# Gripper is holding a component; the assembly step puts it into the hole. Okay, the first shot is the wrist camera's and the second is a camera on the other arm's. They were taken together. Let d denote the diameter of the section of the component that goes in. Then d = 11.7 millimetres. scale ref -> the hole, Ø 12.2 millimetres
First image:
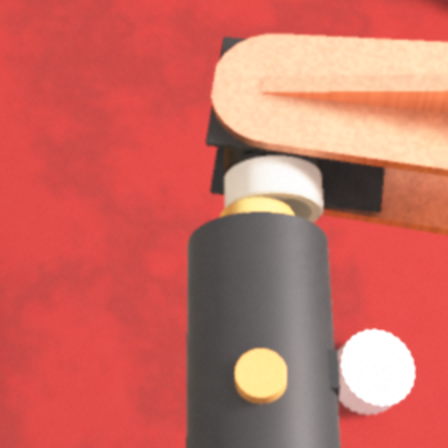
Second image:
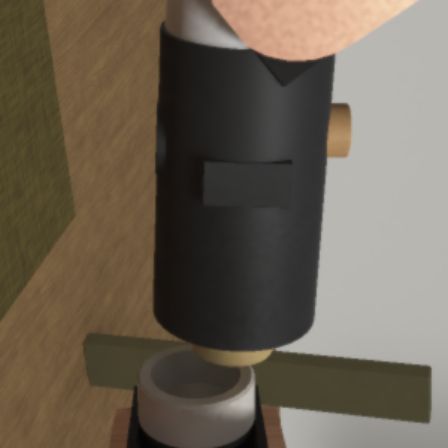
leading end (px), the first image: (256,215)
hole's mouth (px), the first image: (274,213)
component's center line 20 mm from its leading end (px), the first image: (259,331)
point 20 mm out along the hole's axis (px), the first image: (279,329)
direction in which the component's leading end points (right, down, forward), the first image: [0.00, -0.86, 0.51]
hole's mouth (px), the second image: (195,373)
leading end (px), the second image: (231,345)
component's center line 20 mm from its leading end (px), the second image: (238,211)
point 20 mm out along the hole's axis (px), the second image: (192,239)
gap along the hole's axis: 2.5 mm
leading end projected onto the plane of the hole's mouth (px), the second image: (231,361)
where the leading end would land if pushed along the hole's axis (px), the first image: (256,200)
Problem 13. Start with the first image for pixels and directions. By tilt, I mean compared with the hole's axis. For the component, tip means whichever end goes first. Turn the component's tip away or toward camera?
toward
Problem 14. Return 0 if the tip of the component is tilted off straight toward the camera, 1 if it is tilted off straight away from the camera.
1
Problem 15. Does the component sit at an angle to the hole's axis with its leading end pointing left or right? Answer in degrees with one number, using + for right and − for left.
1
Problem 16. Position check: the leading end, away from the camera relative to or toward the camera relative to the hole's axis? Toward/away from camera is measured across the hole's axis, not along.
toward
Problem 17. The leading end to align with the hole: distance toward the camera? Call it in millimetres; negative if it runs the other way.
-5.1
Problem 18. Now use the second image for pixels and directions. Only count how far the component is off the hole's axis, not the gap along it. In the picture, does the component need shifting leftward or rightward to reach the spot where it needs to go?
It needs shifting leftward.
